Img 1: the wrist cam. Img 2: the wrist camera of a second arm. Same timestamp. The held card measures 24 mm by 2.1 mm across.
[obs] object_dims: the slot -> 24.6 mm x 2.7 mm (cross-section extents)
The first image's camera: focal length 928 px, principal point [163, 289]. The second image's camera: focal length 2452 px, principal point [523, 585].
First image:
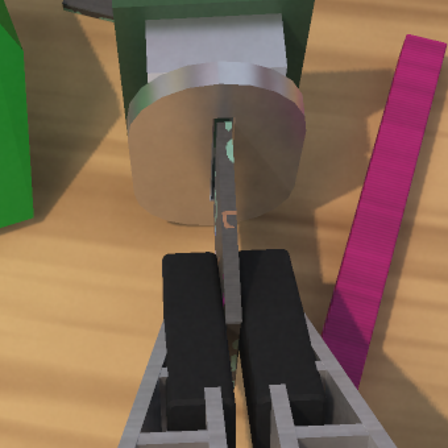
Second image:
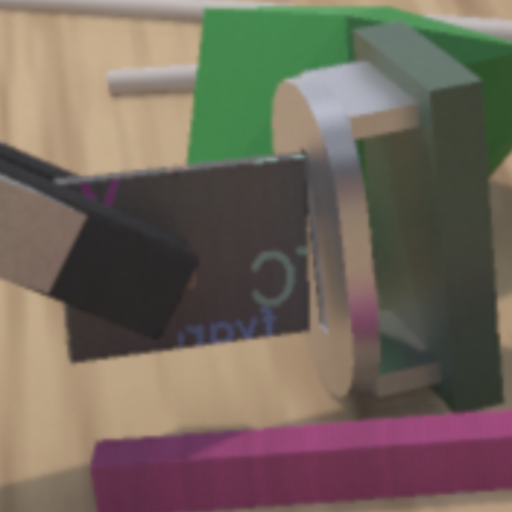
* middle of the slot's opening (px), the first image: [221, 162]
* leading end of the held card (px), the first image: [221, 168]
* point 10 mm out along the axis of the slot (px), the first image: [225, 220]
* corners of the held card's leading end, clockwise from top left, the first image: [216, 121], [231, 120], [226, 209], [213, 209]
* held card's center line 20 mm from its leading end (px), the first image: [227, 283]
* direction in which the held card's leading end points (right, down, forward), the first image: [-0.01, -0.89, 0.45]
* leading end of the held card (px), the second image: [306, 243]
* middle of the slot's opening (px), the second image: [314, 241]
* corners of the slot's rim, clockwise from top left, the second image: [301, 148], [308, 154], [327, 331], [320, 324]
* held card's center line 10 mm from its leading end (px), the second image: [231, 252]
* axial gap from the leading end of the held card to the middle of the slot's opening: 1.1 mm
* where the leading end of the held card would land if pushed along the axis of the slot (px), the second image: [314, 241]
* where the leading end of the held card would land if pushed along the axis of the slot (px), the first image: [221, 162]
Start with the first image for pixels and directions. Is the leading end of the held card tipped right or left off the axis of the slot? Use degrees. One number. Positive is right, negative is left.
1.3
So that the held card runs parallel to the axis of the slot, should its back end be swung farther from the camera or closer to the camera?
farther
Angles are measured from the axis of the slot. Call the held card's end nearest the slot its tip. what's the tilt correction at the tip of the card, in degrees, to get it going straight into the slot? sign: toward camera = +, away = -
+4.6°
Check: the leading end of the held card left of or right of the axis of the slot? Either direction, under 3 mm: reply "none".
none
